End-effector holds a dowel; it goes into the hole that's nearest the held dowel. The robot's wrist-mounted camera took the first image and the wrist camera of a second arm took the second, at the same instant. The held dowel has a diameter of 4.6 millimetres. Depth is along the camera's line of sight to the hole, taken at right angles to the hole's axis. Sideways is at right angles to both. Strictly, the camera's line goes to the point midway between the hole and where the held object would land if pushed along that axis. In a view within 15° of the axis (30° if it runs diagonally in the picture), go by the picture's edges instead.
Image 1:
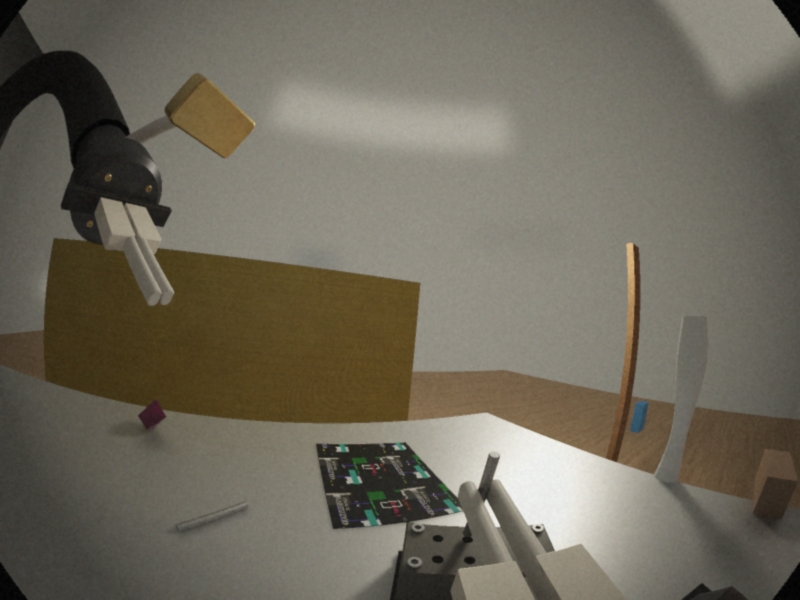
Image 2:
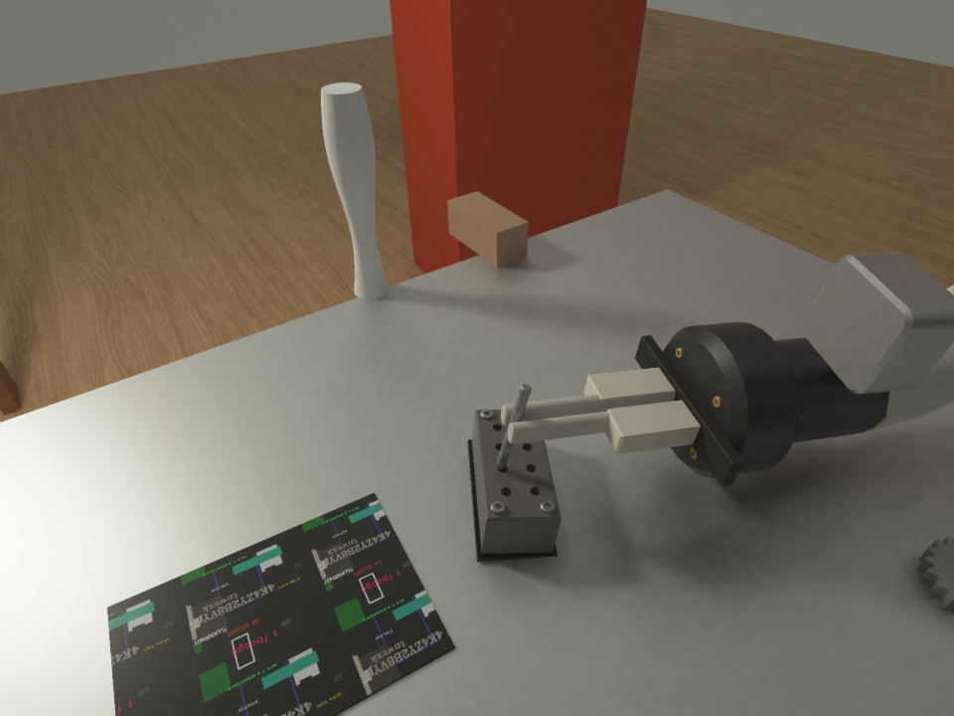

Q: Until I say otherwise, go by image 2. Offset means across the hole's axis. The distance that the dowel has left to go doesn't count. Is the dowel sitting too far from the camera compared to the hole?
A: No
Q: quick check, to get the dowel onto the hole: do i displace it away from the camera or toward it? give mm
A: away from the camera, 0.7 mm
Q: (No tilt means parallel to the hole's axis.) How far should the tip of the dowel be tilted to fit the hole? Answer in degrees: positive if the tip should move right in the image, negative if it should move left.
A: +7°
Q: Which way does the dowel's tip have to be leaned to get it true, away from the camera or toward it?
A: Away
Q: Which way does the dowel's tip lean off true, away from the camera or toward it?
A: Toward
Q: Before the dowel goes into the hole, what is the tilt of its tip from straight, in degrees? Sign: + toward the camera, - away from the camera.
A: +3°
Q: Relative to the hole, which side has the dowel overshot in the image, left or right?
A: Left
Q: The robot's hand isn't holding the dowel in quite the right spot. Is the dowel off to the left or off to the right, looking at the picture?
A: It's off to the left.
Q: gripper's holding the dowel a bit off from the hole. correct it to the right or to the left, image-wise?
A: to the right
